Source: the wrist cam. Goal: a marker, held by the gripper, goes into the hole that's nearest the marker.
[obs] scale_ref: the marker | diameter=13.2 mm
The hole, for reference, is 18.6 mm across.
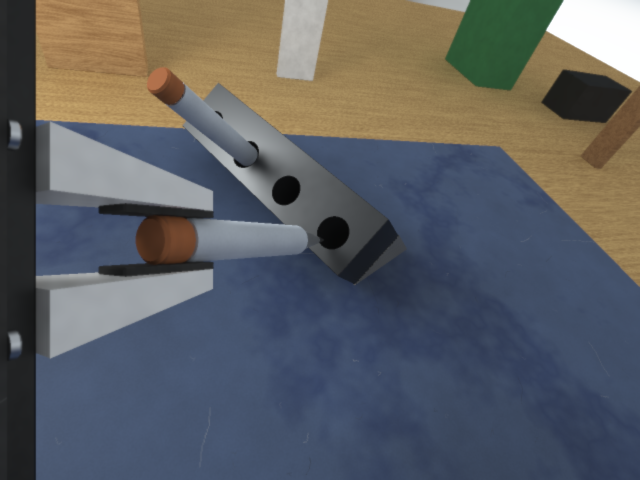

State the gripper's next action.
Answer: Swing the marker's tail end 6 degrees right and 13 degrees up in the image, pivoting on its leading end. Shift the marker 4.8 mm right and 4.5 mm up in the image. Then push it straight in.
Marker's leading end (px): (322, 240)
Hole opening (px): (332, 232)
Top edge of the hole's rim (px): (332, 216)
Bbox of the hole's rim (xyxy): [316, 216, 349, 249]
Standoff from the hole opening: 3.4 mm
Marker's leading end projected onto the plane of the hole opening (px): (324, 241)
